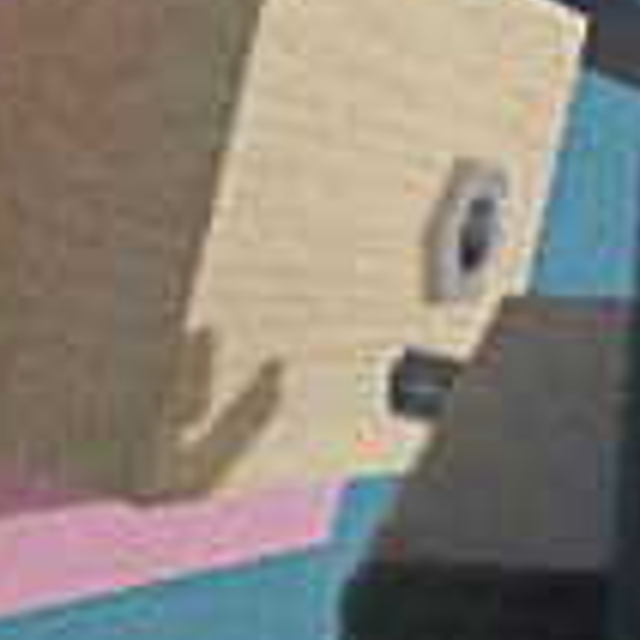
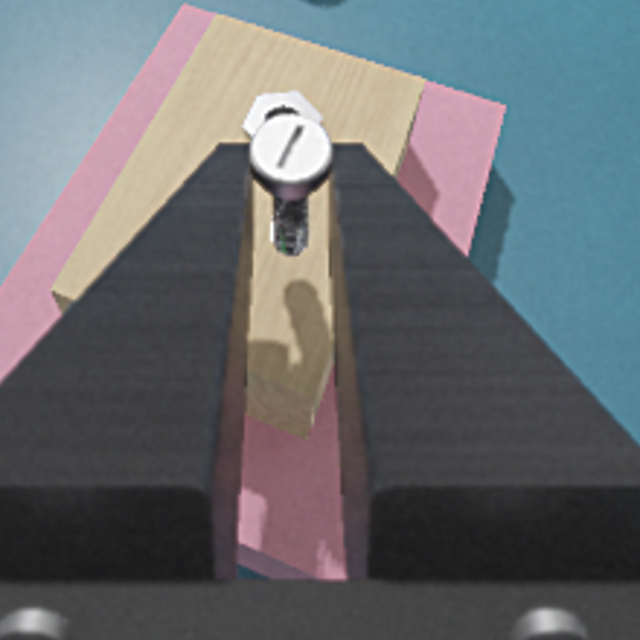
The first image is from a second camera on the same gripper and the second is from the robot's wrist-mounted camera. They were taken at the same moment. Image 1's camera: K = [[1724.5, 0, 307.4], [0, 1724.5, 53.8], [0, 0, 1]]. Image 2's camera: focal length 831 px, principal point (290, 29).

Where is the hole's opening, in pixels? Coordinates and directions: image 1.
(475, 234)
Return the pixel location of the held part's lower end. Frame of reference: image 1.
(401, 379)
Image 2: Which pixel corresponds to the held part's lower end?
(290, 241)
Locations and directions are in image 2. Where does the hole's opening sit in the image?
(283, 121)
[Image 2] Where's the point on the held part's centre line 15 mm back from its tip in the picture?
(290, 194)
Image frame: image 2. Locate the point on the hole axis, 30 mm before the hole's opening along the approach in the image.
(288, 16)
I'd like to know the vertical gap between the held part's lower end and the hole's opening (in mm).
7 mm
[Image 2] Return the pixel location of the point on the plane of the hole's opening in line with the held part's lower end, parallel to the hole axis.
(289, 260)
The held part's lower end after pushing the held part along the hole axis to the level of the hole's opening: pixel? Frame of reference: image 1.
(323, 354)
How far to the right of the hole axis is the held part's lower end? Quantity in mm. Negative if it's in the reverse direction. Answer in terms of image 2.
3
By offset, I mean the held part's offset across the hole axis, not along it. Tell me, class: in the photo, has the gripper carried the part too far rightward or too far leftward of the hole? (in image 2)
It has carried it too far rightward.
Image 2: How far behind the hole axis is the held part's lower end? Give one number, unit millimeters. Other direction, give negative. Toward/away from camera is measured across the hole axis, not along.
-28
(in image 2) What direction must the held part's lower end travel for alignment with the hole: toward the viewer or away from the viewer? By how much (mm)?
Away, 28 mm
